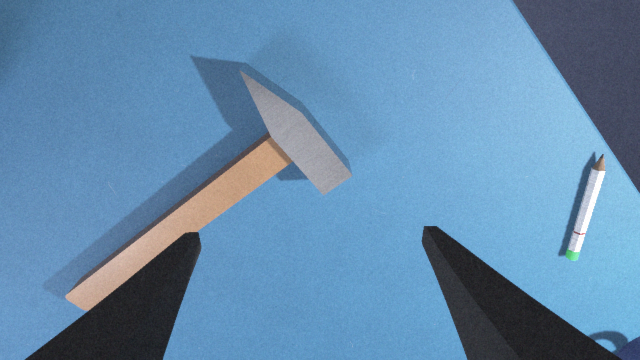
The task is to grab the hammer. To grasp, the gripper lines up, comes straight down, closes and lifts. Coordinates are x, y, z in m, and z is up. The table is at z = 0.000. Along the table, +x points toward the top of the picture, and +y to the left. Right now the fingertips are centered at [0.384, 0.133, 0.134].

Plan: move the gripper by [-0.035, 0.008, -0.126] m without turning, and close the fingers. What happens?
A finger hits the hammer on the way in.

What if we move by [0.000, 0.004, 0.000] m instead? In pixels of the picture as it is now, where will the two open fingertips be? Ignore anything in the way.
[183, 239] and [406, 233]

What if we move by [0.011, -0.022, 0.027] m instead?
[276, 283] and [605, 273]

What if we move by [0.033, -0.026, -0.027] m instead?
[299, 84] and [499, 81]

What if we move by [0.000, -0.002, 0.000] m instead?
[206, 239] and [428, 233]

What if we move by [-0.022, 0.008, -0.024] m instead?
[207, 247] and [371, 242]
